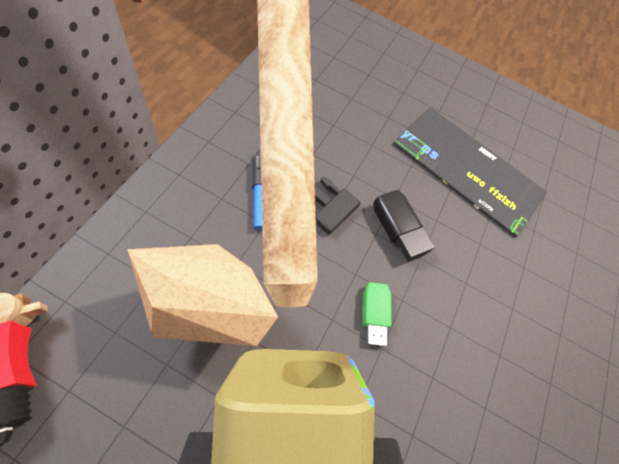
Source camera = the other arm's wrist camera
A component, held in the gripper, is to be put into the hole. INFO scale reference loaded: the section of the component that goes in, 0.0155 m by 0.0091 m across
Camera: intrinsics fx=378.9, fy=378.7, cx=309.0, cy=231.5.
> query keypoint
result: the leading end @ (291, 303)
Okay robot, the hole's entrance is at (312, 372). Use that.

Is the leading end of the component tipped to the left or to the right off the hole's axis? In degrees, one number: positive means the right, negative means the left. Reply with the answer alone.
4.1

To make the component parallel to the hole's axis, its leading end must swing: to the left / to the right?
left

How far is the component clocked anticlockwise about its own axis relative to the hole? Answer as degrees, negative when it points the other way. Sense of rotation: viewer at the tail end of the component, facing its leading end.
0.0

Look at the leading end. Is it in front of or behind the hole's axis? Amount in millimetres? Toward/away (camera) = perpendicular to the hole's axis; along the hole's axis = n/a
2.2 mm in front

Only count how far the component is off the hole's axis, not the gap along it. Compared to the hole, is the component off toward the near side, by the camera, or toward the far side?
Toward the near side, 2.2 mm.

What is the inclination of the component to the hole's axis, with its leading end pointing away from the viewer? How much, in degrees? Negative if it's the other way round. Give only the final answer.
0.6
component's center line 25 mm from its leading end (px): (287, 164)
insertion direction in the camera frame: [-0.04, 1.00, -0.08]
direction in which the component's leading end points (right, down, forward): [0.03, 1.00, -0.07]

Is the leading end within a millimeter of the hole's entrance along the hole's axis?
no
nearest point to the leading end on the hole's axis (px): (315, 303)
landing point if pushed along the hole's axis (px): (288, 374)
